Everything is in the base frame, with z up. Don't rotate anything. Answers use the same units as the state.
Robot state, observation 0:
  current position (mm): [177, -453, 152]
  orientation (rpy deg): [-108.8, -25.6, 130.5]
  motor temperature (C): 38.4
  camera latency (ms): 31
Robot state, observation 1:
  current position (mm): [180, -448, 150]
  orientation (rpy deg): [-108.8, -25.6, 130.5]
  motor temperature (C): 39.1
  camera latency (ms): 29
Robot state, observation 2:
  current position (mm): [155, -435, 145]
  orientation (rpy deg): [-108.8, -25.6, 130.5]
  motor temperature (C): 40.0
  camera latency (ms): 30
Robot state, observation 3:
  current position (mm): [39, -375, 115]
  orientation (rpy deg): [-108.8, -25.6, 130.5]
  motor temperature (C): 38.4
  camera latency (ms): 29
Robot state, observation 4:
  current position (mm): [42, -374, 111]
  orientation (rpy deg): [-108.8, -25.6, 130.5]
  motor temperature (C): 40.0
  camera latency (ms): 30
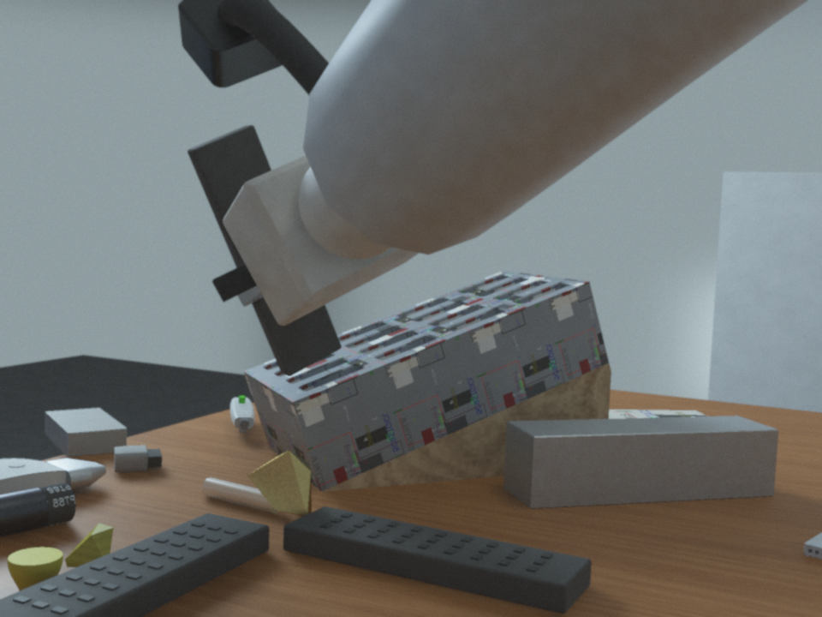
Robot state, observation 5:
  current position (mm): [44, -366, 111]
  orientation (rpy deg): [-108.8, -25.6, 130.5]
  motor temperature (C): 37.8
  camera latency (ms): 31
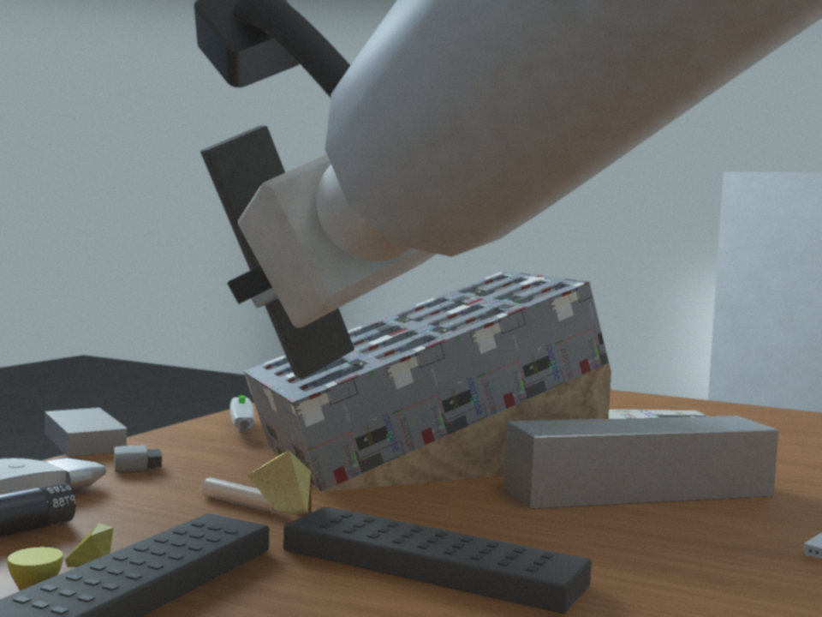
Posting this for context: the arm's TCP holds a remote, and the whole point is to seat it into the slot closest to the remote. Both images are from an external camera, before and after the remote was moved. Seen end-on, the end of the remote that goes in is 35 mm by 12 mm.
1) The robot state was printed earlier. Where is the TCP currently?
[44, -366, 111]
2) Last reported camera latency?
31 ms
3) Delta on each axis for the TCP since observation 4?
[2, 8, 0]
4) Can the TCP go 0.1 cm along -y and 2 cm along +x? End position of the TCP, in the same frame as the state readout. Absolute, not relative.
[64, -367, 111]
